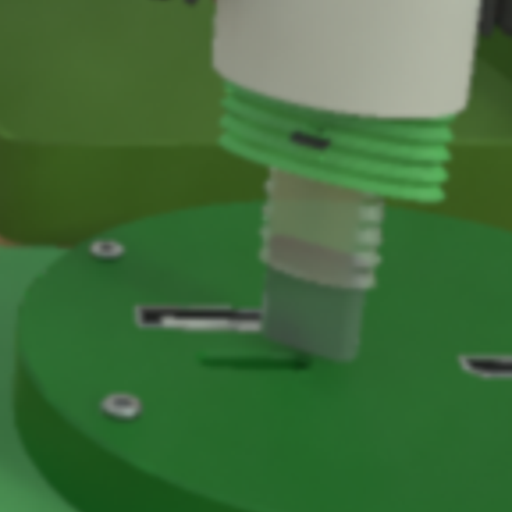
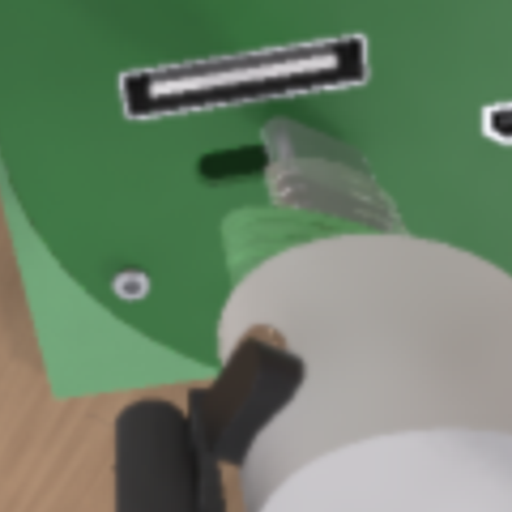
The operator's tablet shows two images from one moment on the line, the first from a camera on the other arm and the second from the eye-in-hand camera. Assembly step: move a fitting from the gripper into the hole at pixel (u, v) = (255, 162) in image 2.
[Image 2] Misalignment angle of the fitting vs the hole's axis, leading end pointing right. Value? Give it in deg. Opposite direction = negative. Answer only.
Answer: 0
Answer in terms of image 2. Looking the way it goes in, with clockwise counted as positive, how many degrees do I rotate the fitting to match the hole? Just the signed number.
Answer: -36
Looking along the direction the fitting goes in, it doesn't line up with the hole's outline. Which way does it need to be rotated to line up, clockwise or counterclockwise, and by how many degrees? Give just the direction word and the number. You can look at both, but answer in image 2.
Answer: counterclockwise 36
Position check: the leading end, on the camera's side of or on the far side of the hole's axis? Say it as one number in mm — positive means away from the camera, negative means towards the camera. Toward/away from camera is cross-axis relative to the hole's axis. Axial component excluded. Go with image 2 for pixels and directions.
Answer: -1.4
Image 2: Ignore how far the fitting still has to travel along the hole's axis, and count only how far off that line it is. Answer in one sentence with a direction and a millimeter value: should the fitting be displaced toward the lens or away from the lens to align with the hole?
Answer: It should be displaced 1.4 mm away from the lens.
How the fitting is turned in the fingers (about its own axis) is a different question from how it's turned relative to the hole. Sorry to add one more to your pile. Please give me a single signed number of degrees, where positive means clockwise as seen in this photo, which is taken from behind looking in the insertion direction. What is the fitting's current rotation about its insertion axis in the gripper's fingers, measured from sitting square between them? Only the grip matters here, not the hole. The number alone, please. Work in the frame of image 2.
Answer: 25
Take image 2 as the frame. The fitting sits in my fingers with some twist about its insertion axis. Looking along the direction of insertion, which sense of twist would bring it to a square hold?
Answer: Counterclockwise
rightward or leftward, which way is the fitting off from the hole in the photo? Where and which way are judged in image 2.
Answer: rightward
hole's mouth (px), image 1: x=254, y=360
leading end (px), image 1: x=307, y=344
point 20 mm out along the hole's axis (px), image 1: x=266, y=244
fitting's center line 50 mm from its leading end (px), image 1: x=341, y=46
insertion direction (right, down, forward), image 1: [-0.06, 0.89, 0.45]
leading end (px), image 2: x=313, y=143
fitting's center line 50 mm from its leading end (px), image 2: x=401, y=387
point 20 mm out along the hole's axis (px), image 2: x=275, y=242
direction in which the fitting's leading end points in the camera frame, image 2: [0.00, -0.44, 0.90]
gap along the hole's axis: 1.6 mm
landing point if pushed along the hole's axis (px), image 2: x=311, y=138
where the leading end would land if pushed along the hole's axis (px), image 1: x=306, y=353
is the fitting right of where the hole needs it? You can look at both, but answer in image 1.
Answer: yes
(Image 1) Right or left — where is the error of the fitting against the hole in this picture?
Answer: Right
